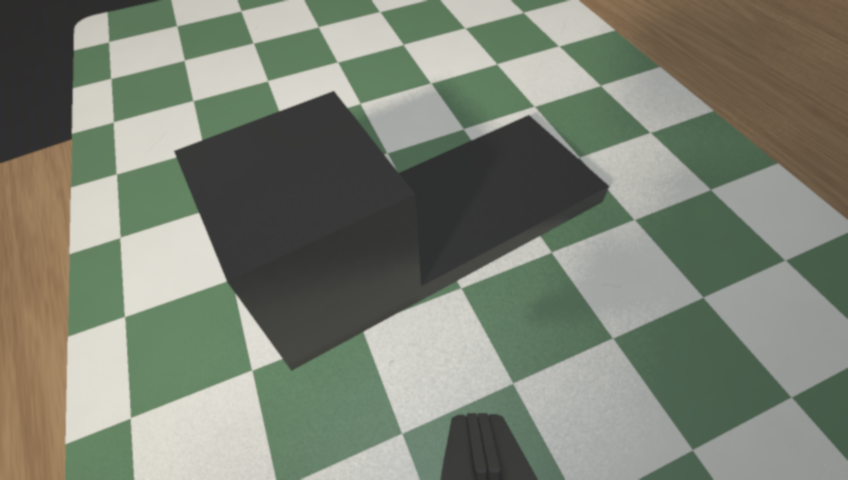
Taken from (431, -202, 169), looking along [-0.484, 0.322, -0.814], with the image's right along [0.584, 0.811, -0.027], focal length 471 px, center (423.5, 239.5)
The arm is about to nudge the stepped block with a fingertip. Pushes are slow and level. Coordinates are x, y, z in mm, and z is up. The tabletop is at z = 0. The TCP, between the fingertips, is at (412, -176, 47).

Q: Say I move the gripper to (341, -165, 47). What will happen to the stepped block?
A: It slides along with almost no turn.

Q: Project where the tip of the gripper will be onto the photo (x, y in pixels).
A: (365, 220)

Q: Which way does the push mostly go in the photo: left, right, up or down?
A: up

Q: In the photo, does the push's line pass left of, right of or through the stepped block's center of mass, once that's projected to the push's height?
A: Through it
